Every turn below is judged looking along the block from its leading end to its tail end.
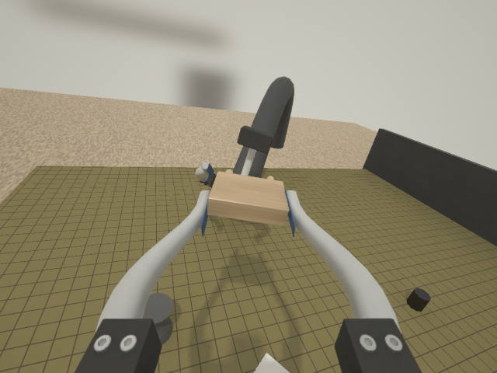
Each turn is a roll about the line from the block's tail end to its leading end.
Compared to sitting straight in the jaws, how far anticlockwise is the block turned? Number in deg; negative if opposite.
+9
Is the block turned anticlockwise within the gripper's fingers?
yes
